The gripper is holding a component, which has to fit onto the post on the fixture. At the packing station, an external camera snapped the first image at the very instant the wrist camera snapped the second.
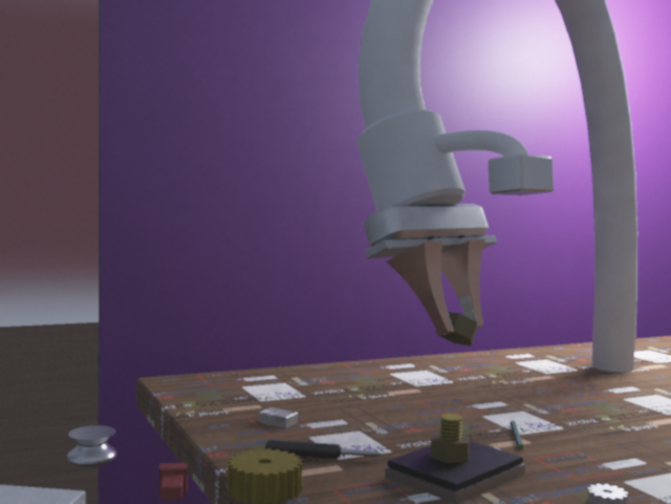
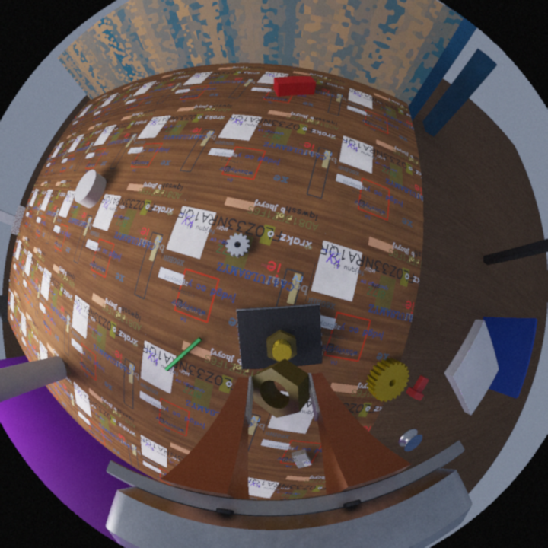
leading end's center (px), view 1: (453, 337)
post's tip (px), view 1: (451, 416)
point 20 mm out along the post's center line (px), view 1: (452, 388)
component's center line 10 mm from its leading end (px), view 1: (458, 324)
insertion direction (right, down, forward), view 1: [-0.03, 1.00, 0.08]
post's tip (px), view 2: (282, 352)
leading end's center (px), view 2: (287, 383)
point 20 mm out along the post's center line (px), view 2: (283, 360)
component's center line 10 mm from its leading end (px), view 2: (277, 391)
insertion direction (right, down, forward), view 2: [-0.01, 0.12, 0.99]
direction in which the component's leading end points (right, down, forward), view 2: [0.51, 0.03, 0.86]
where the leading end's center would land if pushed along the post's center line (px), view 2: (283, 353)
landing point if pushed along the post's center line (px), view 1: (450, 416)
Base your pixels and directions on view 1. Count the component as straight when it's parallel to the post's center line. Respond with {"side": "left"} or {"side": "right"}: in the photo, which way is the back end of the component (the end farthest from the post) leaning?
{"side": "right"}
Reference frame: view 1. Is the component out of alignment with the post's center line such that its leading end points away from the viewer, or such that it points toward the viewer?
toward
